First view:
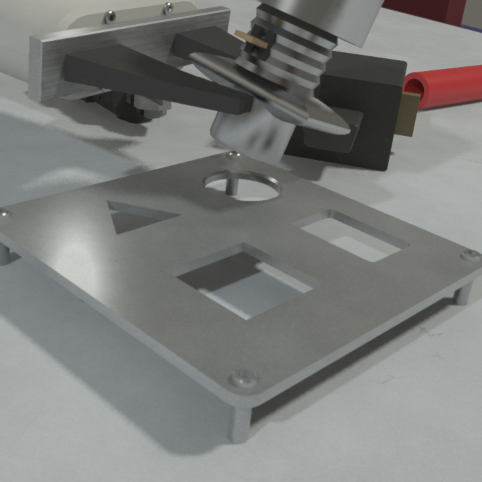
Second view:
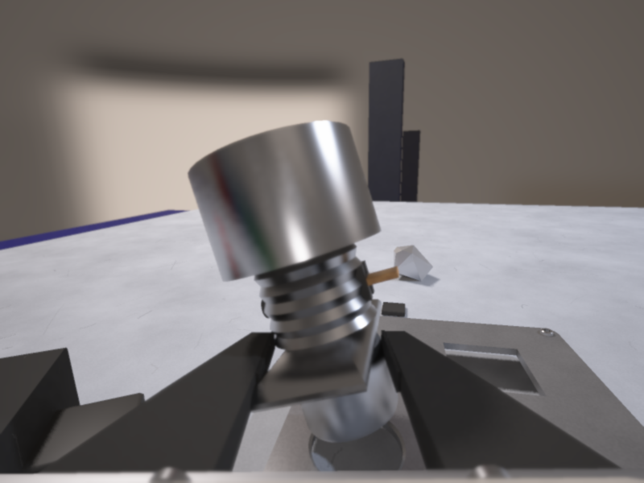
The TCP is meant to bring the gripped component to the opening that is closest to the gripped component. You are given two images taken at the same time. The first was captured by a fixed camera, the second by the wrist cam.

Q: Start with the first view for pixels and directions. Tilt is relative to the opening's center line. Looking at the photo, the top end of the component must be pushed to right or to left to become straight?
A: left
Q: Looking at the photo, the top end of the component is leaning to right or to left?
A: right
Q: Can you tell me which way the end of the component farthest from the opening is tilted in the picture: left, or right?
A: Right
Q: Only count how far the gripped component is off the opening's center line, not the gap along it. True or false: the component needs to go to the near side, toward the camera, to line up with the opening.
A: True
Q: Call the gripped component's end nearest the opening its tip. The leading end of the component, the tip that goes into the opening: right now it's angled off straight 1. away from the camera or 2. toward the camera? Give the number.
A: 2
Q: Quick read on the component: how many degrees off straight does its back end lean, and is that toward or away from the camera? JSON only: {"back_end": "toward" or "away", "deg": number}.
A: {"back_end": "away", "deg": 9}
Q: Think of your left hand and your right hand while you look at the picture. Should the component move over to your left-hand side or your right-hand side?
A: It should move over to the right-hand side.
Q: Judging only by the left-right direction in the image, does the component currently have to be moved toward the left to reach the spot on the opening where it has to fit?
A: No
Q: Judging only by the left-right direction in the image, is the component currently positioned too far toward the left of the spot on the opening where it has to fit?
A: Yes
